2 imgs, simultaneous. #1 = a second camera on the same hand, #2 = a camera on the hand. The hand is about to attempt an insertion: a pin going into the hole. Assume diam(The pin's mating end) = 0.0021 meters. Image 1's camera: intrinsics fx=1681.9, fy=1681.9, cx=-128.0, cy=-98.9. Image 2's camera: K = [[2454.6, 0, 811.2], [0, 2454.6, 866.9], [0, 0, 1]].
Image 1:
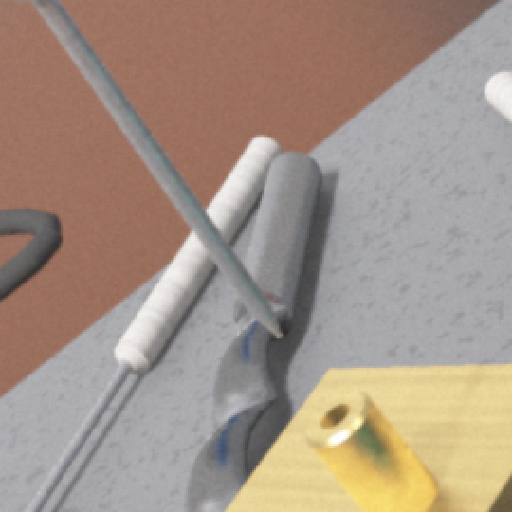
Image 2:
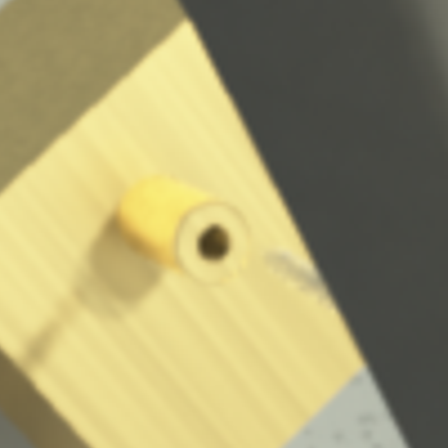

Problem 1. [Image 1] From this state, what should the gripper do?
Swing the pin's tail end 4.1° left and 2.3° toward the camera, pivoting on its leading end. Move the pin 0.7 mm left and 1.9 mm away from the camera. Then slide it straight in.

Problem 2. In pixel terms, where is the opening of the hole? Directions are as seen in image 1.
(335, 416)

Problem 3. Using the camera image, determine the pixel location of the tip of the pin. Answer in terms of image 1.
(280, 336)

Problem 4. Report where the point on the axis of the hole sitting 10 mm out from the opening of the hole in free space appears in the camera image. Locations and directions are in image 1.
(269, 335)

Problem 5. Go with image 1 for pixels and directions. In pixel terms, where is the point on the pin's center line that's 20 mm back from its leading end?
(157, 160)

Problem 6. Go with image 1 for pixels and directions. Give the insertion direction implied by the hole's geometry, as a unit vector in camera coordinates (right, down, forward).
[0.63, 0.77, 0.07]

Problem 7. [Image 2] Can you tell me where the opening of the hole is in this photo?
(214, 243)

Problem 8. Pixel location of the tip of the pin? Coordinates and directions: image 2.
(261, 249)

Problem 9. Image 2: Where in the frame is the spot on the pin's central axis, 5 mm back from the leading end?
(287, 266)

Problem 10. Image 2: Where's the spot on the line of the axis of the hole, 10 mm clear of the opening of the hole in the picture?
(270, 270)

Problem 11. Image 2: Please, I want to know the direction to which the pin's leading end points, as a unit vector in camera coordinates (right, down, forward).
[-0.58, -0.44, 0.68]

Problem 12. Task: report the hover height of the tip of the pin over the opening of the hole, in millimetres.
10.1

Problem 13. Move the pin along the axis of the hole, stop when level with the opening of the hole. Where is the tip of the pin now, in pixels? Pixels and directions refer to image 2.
(203, 223)

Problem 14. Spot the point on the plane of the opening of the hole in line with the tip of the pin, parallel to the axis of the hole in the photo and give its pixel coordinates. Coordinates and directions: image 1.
(347, 419)

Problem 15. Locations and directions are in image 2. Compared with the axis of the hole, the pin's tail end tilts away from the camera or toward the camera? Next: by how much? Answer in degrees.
2.1° toward

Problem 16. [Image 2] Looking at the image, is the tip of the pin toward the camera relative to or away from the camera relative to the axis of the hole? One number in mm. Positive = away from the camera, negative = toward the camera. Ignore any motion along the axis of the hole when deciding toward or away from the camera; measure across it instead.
-1.6
